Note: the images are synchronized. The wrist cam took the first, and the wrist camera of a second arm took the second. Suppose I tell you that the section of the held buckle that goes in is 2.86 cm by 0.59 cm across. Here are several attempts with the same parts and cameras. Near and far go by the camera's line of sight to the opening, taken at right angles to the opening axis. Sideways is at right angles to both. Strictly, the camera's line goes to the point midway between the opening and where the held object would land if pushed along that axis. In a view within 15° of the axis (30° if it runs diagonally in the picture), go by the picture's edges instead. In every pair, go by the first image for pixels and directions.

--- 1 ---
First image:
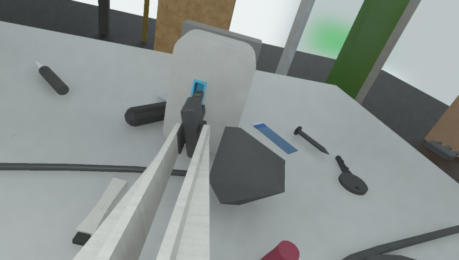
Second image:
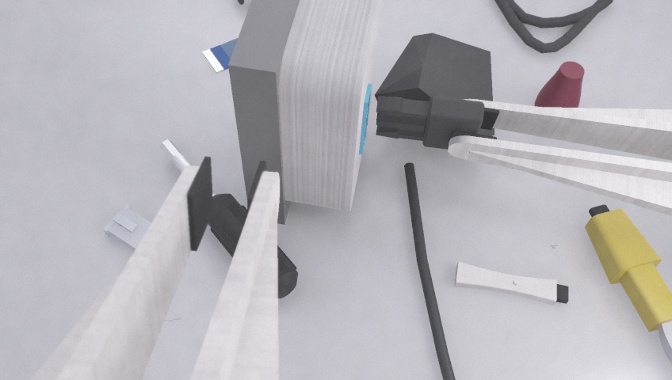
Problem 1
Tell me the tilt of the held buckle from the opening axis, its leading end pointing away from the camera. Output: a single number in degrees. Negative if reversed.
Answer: 2
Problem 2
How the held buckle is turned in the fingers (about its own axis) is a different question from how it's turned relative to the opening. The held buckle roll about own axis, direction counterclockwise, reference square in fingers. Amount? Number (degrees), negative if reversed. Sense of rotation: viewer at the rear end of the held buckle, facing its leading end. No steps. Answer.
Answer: 5
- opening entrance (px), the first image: (196, 102)
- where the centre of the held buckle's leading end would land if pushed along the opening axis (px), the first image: (201, 106)
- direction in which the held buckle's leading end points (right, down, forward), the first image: [0.05, -0.48, 0.88]

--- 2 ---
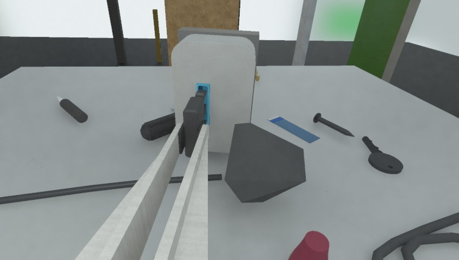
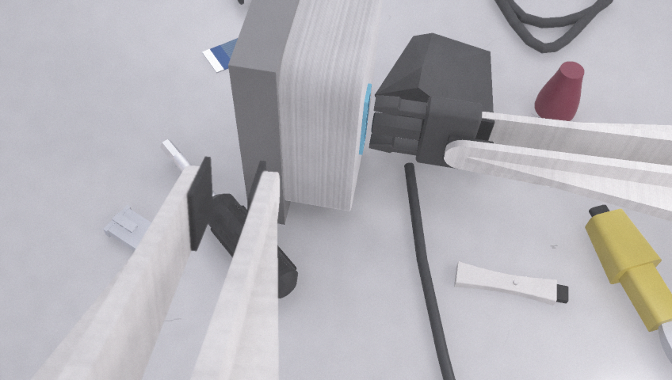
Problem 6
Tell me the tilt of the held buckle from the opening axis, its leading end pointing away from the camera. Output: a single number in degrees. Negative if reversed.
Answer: 0
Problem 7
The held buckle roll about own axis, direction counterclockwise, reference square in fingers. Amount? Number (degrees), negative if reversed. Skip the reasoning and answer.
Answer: 0
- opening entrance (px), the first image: (203, 105)
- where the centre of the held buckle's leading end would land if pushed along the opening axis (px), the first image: (202, 105)
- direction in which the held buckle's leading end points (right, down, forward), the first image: [0.08, -0.51, 0.86]

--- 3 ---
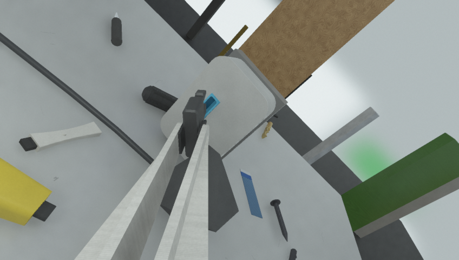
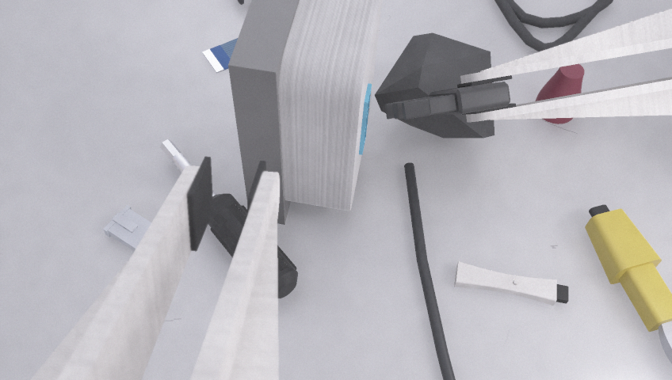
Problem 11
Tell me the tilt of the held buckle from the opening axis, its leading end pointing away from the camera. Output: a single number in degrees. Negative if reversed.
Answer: 11
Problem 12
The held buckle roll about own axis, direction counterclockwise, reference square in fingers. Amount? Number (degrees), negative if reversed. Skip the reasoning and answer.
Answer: 1
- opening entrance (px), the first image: (201, 112)
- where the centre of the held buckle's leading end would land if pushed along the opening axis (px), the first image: (208, 105)
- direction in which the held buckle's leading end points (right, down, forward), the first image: [0.08, -0.51, 0.86]

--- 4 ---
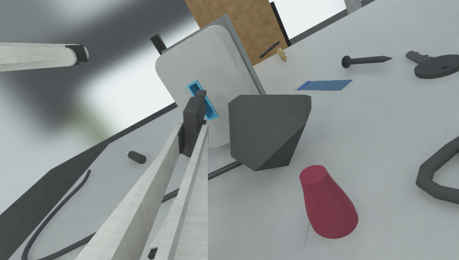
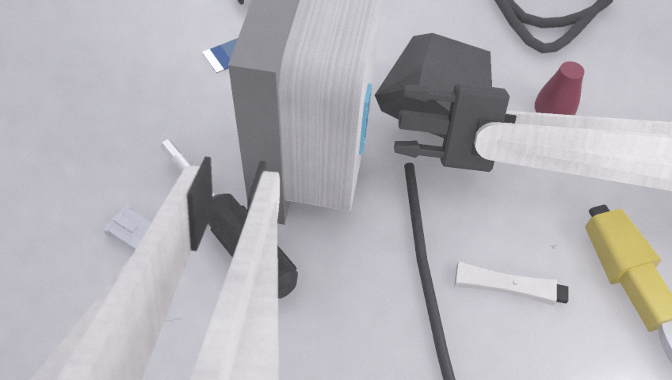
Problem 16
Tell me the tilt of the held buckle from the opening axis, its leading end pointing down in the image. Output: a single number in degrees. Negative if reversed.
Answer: 0
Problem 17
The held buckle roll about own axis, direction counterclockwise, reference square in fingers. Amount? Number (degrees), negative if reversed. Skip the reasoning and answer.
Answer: 0
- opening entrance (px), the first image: (202, 101)
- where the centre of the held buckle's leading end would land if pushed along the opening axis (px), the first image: (206, 100)
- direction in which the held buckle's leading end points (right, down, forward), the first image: [0.08, -0.51, 0.86]

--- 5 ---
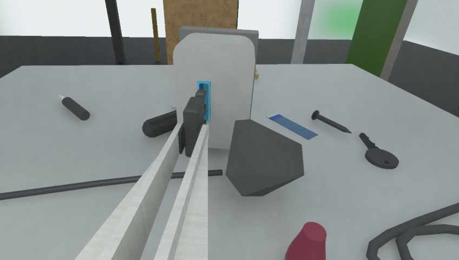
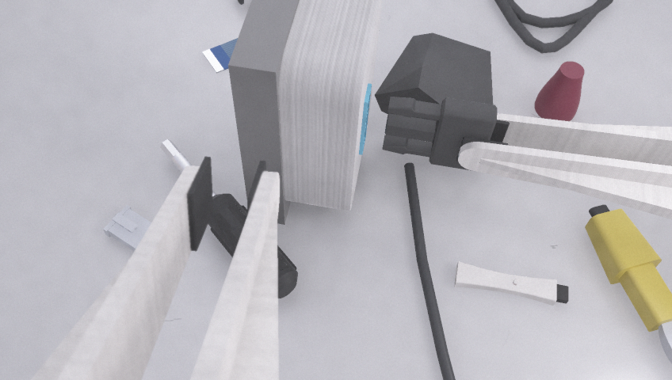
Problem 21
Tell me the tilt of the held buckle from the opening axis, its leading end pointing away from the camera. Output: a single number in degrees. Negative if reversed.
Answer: 0
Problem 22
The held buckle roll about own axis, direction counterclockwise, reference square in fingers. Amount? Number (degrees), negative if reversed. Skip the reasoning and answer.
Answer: 0
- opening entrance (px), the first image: (203, 102)
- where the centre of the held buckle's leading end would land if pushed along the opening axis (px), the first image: (203, 102)
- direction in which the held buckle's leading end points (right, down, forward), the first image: [0.08, -0.51, 0.86]

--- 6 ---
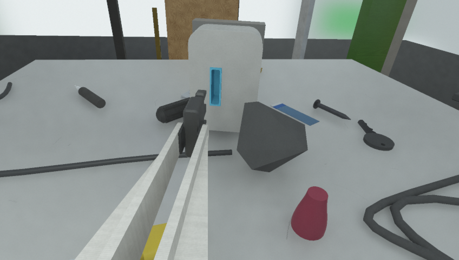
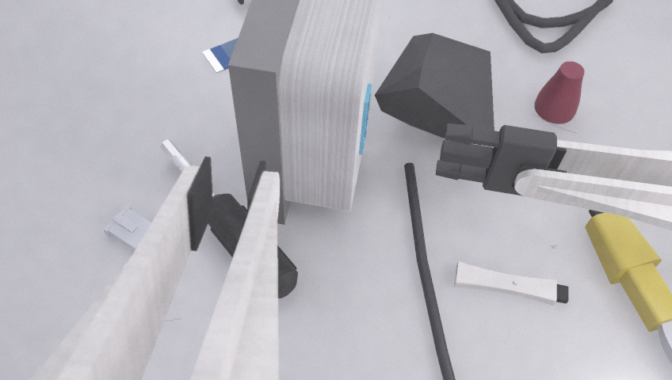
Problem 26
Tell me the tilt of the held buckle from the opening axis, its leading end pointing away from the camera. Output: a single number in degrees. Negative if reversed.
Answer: 0
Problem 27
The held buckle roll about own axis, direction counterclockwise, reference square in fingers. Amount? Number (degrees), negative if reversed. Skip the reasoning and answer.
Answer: 0
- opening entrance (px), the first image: (215, 87)
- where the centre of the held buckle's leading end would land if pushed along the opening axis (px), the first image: (208, 91)
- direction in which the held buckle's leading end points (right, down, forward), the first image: [0.08, -0.51, 0.86]
